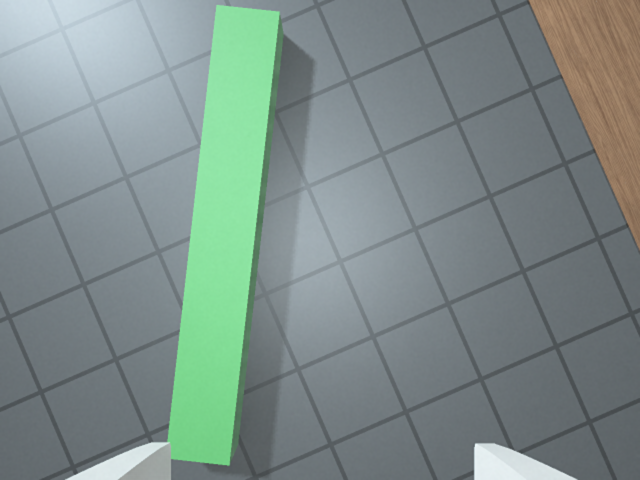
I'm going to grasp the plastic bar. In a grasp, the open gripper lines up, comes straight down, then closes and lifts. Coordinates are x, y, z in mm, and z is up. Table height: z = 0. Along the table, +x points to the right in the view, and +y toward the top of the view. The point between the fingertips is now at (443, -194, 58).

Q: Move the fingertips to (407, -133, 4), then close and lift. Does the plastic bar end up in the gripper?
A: Yes

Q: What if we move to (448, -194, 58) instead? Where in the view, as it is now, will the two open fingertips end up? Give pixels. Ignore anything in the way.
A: (185, 463) and (489, 464)

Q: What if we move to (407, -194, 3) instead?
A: (124, 403) and (344, 404)
